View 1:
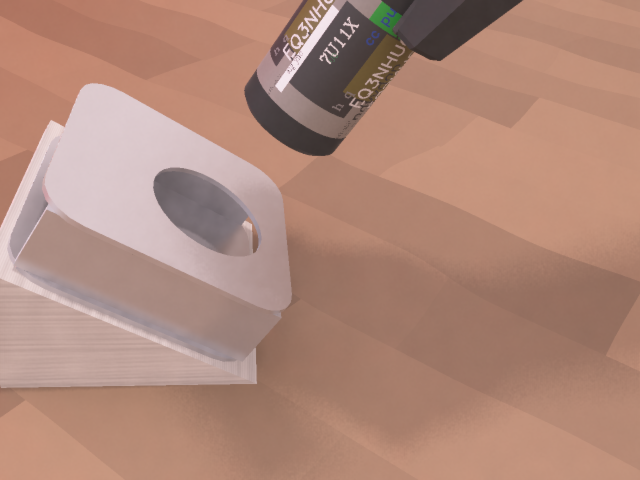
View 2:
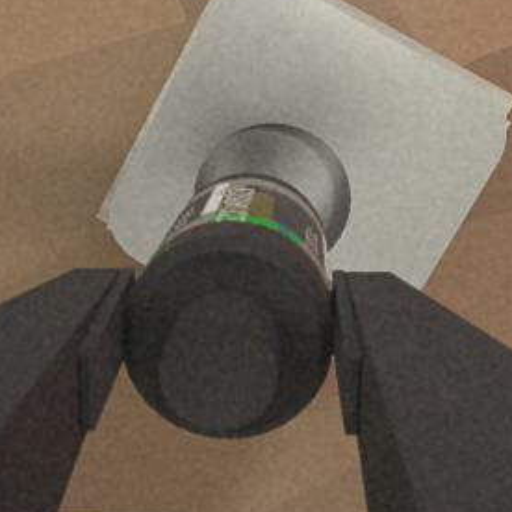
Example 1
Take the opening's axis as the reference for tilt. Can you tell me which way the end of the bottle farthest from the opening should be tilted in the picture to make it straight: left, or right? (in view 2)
Right
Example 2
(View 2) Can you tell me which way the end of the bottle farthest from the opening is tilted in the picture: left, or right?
Left
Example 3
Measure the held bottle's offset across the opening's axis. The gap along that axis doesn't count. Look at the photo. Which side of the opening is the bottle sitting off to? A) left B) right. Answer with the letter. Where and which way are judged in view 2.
A
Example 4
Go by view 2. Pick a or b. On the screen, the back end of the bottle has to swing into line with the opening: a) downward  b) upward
a
